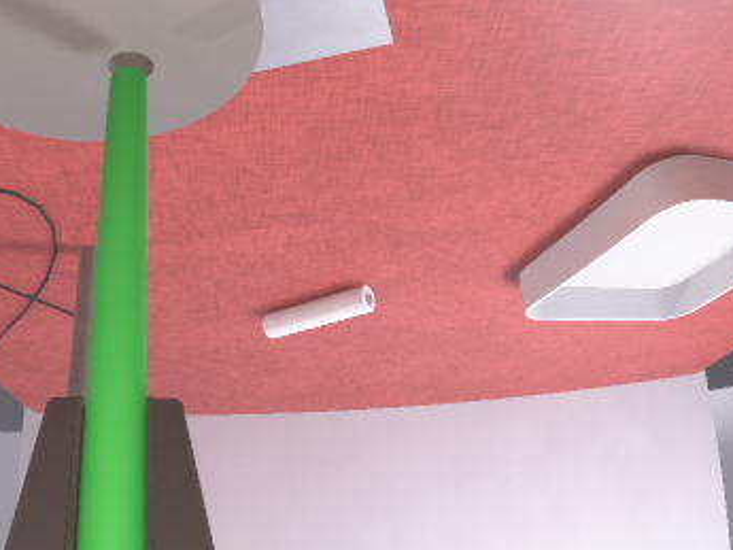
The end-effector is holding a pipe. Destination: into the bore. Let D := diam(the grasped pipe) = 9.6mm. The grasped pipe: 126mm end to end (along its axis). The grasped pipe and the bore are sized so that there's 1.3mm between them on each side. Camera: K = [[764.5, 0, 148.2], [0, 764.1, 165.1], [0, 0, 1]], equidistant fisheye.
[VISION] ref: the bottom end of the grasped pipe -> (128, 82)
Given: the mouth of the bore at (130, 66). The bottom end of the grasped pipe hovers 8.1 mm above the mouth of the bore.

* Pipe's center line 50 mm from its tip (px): (123, 213)
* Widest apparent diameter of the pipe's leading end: 38 px
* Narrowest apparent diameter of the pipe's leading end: 32 px
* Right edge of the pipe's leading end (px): (147, 83)
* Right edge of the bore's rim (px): (153, 68)
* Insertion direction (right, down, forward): [0.04, -0.86, 0.51]
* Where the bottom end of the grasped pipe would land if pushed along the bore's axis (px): (130, 57)
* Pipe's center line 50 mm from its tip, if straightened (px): (117, 266)

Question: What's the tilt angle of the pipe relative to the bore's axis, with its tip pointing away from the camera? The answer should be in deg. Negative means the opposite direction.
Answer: 22

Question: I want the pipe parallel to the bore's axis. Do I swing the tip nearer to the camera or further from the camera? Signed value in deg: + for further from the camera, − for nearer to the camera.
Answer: -22

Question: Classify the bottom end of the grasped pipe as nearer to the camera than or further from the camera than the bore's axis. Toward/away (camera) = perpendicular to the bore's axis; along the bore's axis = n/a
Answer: Nearer

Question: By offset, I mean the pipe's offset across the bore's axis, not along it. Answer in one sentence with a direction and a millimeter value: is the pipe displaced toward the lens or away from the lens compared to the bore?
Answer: It is displaced 3.7 mm toward the lens.
